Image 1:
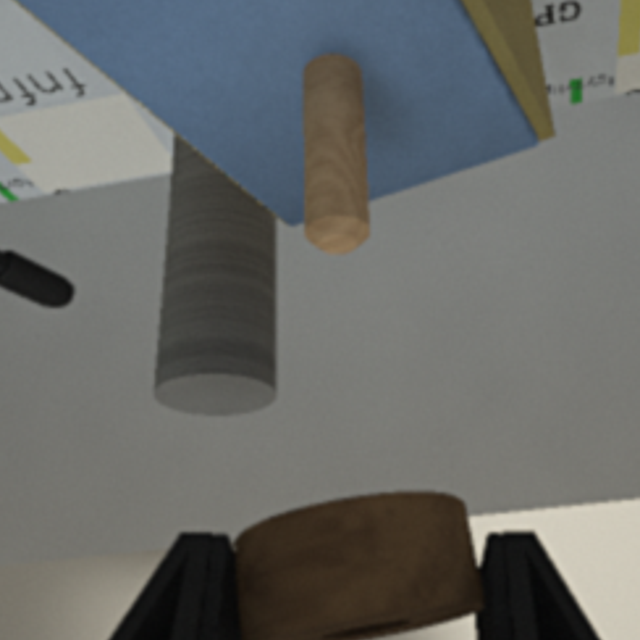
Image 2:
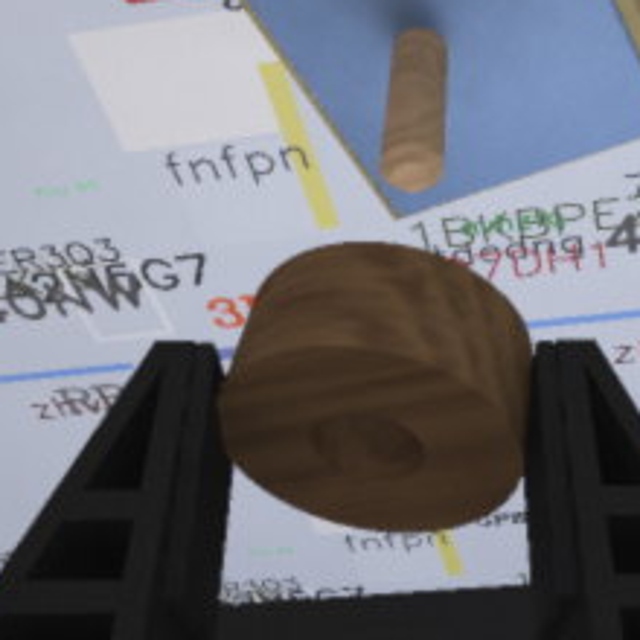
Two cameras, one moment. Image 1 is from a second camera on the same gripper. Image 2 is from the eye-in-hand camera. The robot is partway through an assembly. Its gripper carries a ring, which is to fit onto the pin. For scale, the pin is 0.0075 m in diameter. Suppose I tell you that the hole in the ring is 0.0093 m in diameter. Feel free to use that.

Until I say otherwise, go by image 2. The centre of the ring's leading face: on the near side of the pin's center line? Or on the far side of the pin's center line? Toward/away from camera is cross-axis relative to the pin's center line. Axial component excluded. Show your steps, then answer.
Image 2: leading end at [390, 339], pin at [410, 177]
Image 1: leading end at [351, 524], pin at [337, 244]
Let g be the gap along the axis, d the offset away from image 2's camera, and s the offset to the right in image 2
s ≈ -0.7 mm
In image 2 it looks 14.1 mm out along the axis: 0.68 g + 0.73 d = 14.1
In image 1 it looks 29.7 mm out along the axis: 0.86 g - 0.51 d - 0.01 s = 29.7
Solving: g = 29.6 mm, d = -8.3 mm
Final answer: near side
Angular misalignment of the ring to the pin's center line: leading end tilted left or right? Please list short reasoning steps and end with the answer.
Leading end at [390, 339]
10 mm back along its center line: [368, 440]
If it were straight, that would be at [382, 441]
The difference has a component of 13.7 px left
At about 12.57 px/mm, that's 13.7 / 12.57 = 1.1 mm
Its rear end leans asin(1.1 / 10) = 6° that way, so its leading end points right
Final answer: right
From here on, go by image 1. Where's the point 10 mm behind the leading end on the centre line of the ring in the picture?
[365, 622]
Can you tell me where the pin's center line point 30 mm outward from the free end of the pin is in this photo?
[346, 510]
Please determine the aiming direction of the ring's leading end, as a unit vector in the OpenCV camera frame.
[-0.17, -0.88, 0.43]
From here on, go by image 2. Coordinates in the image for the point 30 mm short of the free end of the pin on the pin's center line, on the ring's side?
[393, 401]
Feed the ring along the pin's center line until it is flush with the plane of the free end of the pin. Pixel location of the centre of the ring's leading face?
[408, 121]
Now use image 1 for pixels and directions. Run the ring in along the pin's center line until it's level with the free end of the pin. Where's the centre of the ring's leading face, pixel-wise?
[343, 279]
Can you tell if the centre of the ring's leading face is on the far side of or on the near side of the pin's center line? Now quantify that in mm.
far side, 8.4 mm
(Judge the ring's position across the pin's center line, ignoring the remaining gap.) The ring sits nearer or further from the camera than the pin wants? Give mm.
Further, 8.4 mm.
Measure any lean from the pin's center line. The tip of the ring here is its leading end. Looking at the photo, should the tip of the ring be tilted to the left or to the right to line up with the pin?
To the right.
